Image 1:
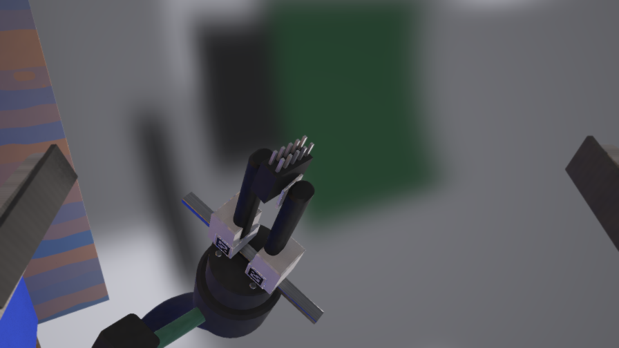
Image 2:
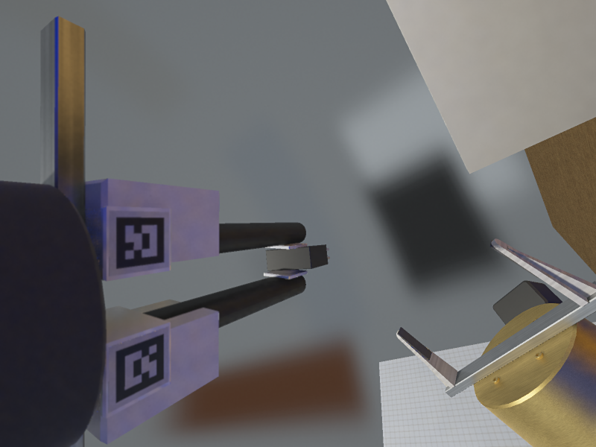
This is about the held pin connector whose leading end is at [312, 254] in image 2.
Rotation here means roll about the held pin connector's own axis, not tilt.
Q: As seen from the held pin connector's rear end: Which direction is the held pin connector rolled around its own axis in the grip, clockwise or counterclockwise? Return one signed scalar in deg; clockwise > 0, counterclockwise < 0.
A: -7

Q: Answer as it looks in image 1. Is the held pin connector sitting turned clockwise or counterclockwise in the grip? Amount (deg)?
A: 7° clockwise

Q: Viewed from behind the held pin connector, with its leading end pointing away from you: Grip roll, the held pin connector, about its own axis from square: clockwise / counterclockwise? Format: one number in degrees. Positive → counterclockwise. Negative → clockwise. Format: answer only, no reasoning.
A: +7
